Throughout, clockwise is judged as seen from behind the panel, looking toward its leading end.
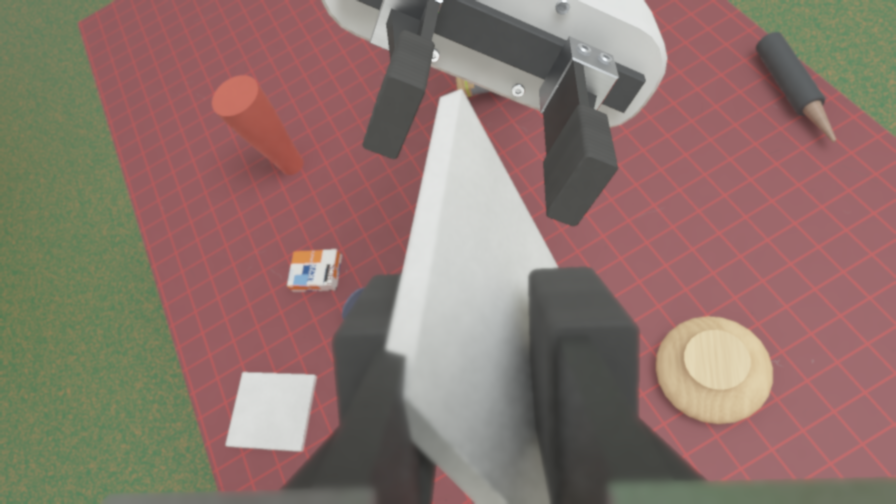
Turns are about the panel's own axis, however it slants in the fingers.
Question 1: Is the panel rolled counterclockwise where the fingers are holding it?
yes
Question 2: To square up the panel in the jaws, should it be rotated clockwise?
yes
